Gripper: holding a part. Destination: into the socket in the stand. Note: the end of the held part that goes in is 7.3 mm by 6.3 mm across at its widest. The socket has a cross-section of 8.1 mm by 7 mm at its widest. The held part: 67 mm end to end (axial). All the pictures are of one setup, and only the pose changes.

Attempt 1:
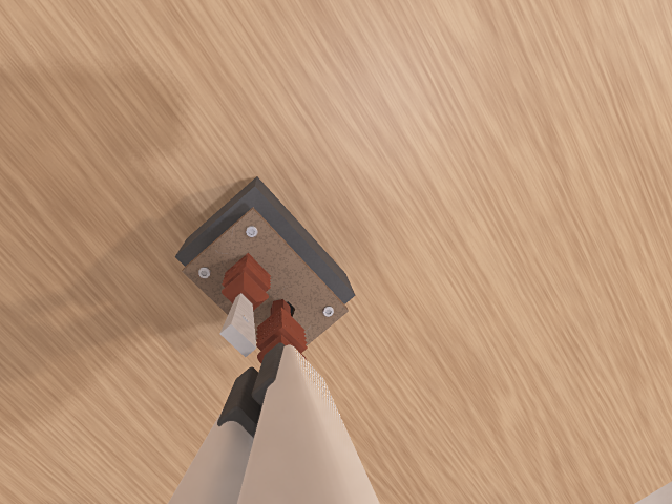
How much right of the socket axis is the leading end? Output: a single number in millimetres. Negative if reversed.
-1.6

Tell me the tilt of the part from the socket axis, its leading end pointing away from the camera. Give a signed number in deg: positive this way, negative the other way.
-3

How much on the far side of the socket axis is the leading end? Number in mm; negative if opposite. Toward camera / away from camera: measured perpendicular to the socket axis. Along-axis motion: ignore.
-1.8

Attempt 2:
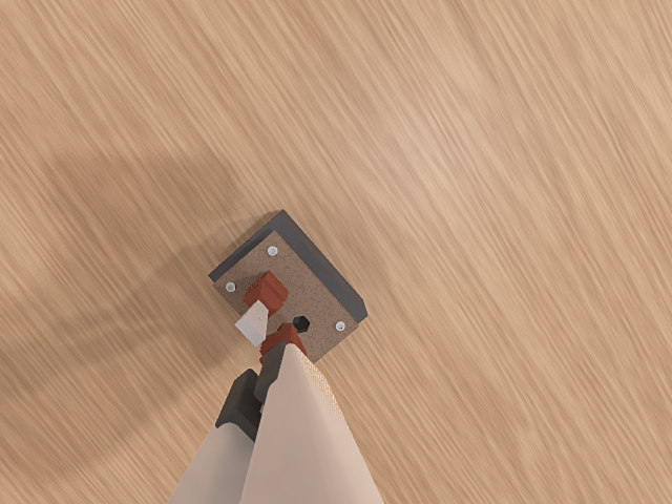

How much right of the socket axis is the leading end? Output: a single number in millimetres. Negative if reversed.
-4.9

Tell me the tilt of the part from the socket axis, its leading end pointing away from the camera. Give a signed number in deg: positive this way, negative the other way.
1

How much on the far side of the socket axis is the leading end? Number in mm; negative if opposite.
-2.5

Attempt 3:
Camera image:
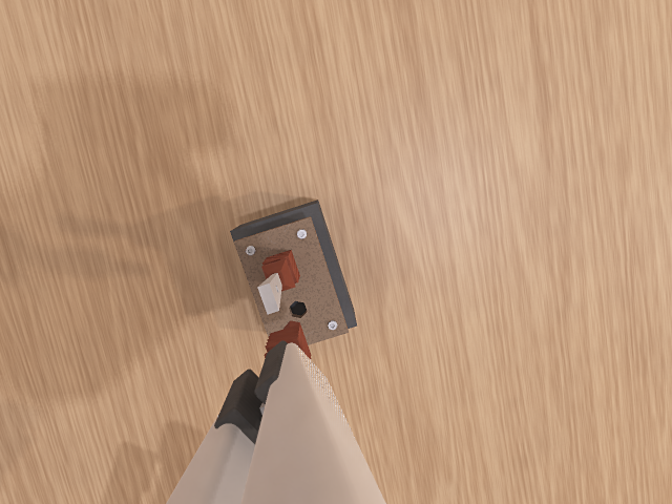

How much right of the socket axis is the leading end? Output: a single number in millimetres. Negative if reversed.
-0.1

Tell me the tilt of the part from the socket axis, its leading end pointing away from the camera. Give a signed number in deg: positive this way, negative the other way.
0

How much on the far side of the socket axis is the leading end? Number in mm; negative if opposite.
0.0

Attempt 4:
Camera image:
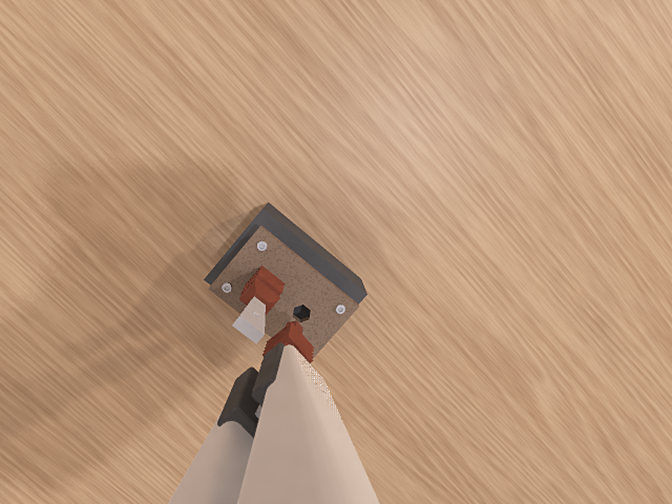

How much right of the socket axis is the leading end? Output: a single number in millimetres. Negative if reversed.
-2.6

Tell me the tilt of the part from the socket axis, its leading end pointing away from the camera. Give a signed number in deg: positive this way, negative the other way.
2

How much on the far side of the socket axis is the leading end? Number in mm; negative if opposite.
-0.5
